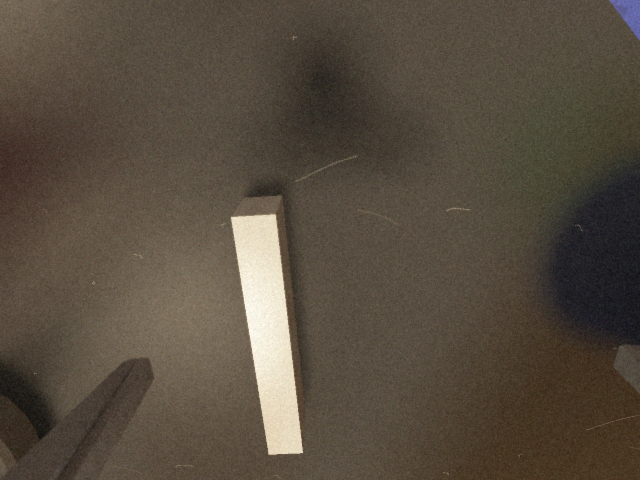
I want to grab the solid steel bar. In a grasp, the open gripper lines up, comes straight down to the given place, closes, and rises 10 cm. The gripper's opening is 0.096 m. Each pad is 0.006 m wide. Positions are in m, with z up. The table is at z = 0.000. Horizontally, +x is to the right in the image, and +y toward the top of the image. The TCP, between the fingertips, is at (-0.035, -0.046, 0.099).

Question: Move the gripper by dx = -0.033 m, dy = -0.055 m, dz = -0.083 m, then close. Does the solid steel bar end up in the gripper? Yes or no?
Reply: Yes
